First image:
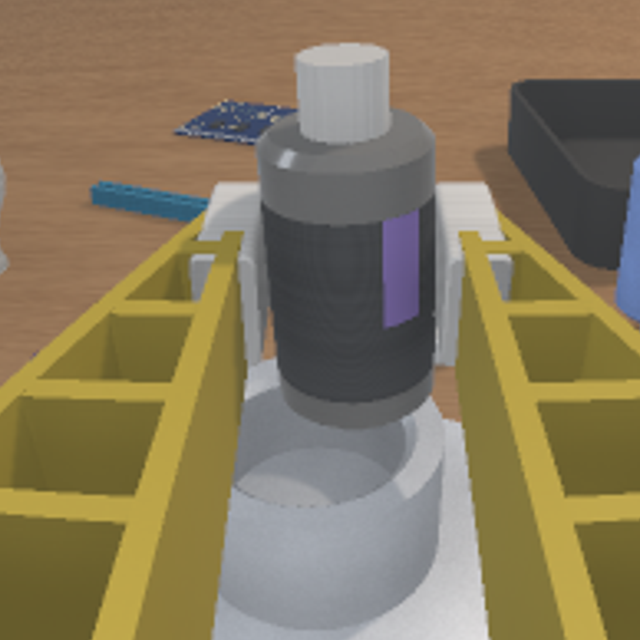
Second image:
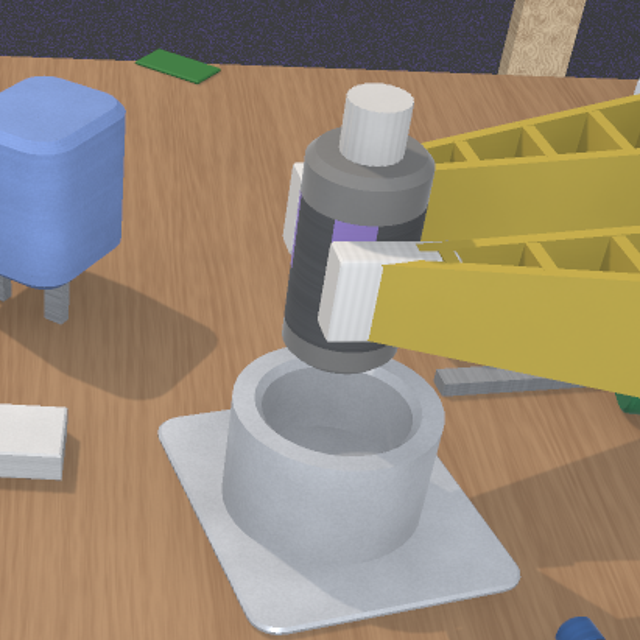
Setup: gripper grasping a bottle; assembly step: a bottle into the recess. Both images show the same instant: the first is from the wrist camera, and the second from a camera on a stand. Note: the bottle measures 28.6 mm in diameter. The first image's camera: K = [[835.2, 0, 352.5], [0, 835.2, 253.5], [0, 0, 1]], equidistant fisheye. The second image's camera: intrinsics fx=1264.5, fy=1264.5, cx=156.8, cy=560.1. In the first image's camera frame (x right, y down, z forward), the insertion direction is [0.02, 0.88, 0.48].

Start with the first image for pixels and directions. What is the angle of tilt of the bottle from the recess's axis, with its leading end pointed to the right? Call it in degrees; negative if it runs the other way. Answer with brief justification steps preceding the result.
Leading end at (357, 388)
50 mm back along its center line: (345, 132)
If it were straight, that would be at (351, 134)
The difference has a component of 6.3 px to the left
At about 6.35 px/mm, that's 6.3 / 6.35 = 1.0 mm
Its tail end leans asin(1.0 / 50) = 1° that way, so its leading end points to the right
=> 1

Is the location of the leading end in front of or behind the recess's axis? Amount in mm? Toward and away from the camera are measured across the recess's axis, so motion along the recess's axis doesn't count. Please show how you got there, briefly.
The first image: leading end at (357, 388), recess at (310, 431)
The second image: leading end at (338, 344), recess at (338, 403)
Let g be the gap along the axis, d the offset away from the first image's camera, and s the offset to the right in the first image
s ≈ 9.3 mm
In the first image it looks 7.5 mm out along the axis: 0.76 g + 0.65 d - 0.02 s = 7.5
In the second image it looks -2.5 mm across the axis (right is positive): -0.93 d - 0.38 s = -2.5
Solving: g = 11.1 mm, d = -1.1 mm
=> In front, 1.1 mm
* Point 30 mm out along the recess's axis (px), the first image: (302, 301)
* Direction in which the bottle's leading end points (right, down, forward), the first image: [0.04, 0.88, 0.47]
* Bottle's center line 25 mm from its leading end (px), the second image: (353, 255)
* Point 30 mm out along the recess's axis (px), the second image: (357, 298)
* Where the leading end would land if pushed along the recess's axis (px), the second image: (332, 381)
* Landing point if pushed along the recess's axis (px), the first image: (358, 432)

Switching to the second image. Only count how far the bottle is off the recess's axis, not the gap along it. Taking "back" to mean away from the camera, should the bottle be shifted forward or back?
forward

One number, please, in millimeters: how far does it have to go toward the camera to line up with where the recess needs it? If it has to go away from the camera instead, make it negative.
+9.0 mm
